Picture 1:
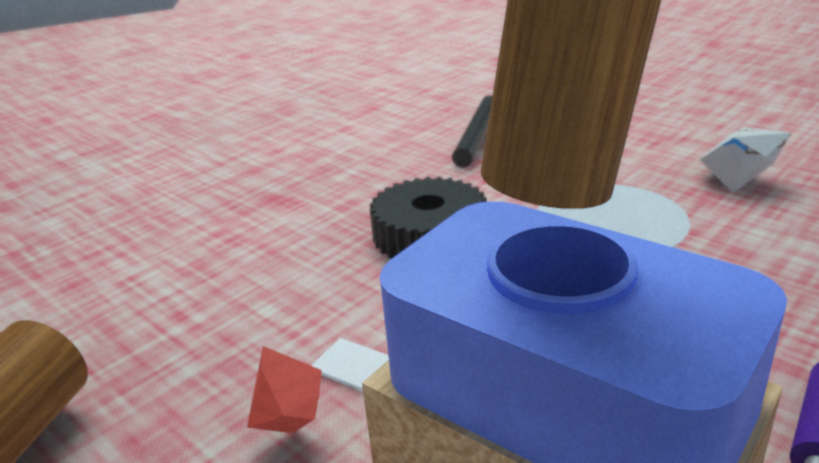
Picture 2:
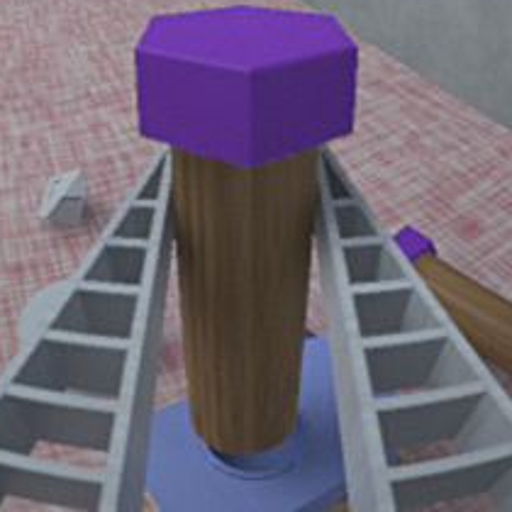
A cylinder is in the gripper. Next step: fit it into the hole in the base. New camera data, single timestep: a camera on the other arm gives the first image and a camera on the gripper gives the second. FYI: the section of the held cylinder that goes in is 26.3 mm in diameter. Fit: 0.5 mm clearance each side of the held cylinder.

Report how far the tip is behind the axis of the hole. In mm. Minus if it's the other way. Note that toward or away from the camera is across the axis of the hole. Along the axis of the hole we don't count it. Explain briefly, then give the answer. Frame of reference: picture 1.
Picture 1: tip at (545, 180), hole at (561, 258)
Picture 2: tip at (243, 414), hole at (254, 430)
Let g be the gap along the axis, d the offset away from picture 1's camera, and s the offset to the right in picture 1
s ≈ -3.7 mm
In picture 1 it looks 15.4 mm out along the axis: 0.84 g + 0.54 d + 0.01 s = 15.4
In picture 2 it looks -2.9 mm across the axis (right is positive): -0.87 d + 0.49 s = -2.9
Solving: g = 17.6 mm, d = 1.2 mm
Answer: 1.2
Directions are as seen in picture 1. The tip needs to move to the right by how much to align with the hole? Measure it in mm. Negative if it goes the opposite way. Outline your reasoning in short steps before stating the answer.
Tip at (545, 180), hole at (561, 258)
Gap along the axis ≈ 17.4 mm
Pushed straight in, it lands at (543, 254)
Its miss has a component of 17.8 px to the left
Scale that way ≈ 4.84 px/mm
Offset = 17.8 / 4.84 = 3.7 mm
Answer: 3.7
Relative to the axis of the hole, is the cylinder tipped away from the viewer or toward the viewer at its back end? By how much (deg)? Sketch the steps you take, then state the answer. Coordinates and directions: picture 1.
If it were straight, the cylinder would be seen about 64° from end-on
It's seen about 69° from end-on
Its back end leans 69 - 64 = 5° away from the viewer, so its tip points toward the viewer
Answer: Away, 5°
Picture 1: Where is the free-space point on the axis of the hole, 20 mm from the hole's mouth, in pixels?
(565, 172)
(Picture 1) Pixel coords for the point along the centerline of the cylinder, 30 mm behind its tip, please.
(576, 27)
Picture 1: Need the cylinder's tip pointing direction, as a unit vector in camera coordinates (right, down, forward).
[-0.10, 0.89, 0.45]
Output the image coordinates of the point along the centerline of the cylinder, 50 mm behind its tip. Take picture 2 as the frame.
(243, 280)
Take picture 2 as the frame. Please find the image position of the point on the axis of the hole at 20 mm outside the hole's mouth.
(255, 402)
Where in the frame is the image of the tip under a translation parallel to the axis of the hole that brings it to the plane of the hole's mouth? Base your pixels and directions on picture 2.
(243, 438)
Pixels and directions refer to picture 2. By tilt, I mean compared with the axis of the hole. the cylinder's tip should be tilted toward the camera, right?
no
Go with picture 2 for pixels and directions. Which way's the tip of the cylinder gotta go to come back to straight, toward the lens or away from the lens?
Away
